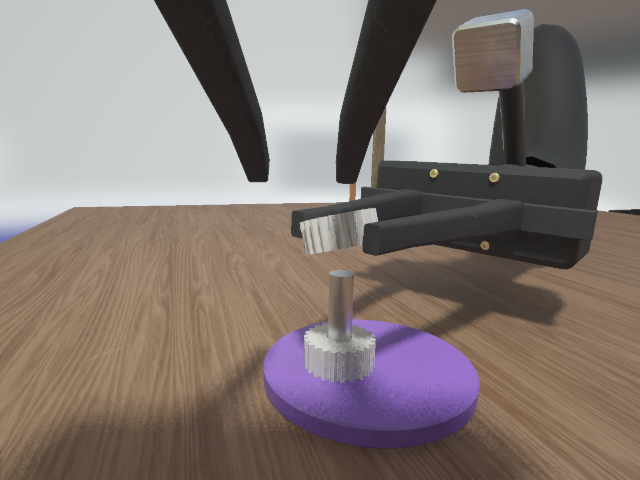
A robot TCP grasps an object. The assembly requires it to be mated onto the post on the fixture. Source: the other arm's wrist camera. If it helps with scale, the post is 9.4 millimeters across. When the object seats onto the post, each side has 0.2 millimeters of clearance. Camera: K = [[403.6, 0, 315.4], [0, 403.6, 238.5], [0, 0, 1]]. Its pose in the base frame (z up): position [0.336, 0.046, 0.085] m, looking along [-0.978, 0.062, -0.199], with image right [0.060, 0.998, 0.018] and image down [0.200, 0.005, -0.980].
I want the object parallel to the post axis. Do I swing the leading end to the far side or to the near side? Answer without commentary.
Far side
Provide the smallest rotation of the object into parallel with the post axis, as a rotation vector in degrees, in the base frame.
[-11, 12, 0]
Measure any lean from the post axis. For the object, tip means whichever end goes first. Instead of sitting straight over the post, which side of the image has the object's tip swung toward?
Right
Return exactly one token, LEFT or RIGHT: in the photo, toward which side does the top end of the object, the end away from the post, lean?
LEFT
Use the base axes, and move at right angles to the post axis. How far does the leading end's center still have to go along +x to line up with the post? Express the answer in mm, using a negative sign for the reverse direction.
-4
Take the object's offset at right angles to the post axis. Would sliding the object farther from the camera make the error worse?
No
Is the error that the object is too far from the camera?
No
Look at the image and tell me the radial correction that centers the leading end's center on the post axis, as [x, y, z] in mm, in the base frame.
[-4.3, 0.3, 0.0]
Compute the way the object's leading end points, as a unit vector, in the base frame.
[0.20, 0.19, -0.96]
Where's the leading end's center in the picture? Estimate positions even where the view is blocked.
(343,247)
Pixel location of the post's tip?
(341,273)
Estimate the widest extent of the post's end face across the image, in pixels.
25 px
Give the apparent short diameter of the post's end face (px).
7 px
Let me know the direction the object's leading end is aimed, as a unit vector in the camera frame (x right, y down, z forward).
[0.19, 0.98, 0.01]
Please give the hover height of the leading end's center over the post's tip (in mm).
11 mm
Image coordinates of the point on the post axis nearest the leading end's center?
(342,244)
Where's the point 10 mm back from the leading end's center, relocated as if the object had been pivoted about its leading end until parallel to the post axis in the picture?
(344,220)
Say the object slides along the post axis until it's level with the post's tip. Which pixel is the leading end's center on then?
(342,276)
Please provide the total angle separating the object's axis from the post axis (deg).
16 degrees
